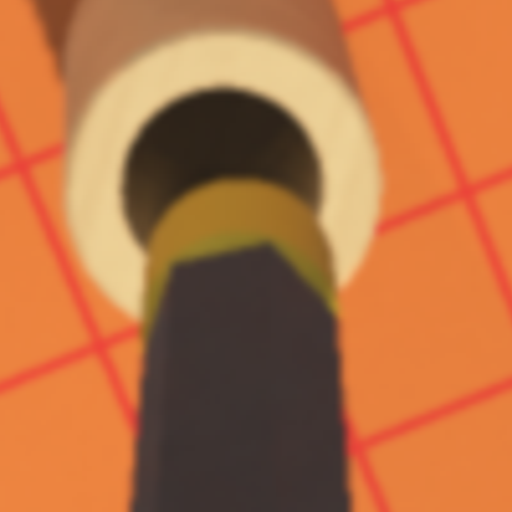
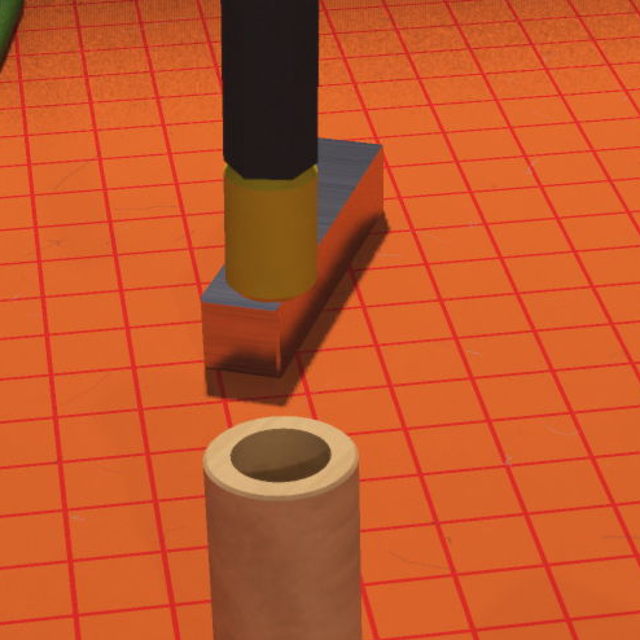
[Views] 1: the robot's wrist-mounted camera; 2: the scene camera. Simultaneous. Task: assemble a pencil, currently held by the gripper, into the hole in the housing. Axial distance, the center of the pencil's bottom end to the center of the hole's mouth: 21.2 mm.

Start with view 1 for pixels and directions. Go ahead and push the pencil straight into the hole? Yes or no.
Yes. It's lined up and straight, so slide it straight in.
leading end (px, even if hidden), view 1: [240, 271]
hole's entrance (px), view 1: [222, 188]
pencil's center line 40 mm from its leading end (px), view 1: [239, 468]
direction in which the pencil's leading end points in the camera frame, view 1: [0.02, -0.34, 0.94]
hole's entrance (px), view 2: [280, 454]
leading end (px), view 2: [271, 285]
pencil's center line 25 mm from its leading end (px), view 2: [270, 64]
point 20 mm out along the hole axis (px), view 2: [274, 295]
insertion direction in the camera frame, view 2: [0.00, 0.84, 0.54]
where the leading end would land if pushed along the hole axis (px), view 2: [277, 454]
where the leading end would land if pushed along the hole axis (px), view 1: [228, 189]
